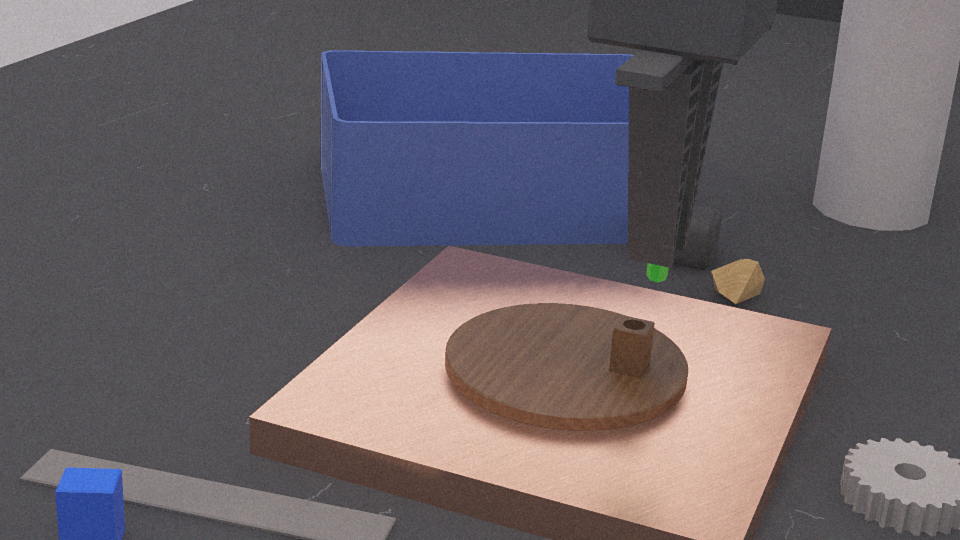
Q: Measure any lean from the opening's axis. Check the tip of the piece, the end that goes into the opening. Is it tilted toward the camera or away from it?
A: Away from it
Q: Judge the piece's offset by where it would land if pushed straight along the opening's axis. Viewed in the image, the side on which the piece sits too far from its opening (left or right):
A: Right
